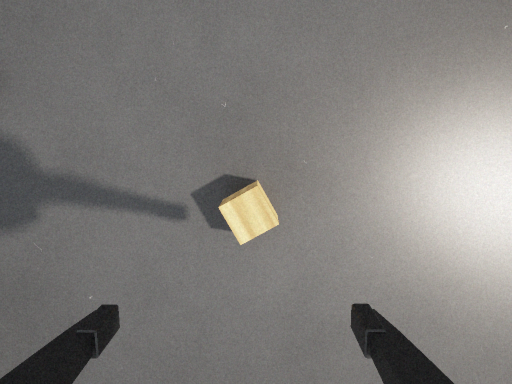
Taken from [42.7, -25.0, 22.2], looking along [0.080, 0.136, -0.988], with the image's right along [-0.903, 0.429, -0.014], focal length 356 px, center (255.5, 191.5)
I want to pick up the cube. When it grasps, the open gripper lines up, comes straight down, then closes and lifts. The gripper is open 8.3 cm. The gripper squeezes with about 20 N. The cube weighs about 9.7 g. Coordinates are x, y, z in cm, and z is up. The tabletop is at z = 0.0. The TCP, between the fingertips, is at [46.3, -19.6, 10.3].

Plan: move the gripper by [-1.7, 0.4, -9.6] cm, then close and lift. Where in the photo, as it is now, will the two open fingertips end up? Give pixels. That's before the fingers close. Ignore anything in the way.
[206, 233] and [339, 233]

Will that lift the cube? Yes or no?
No
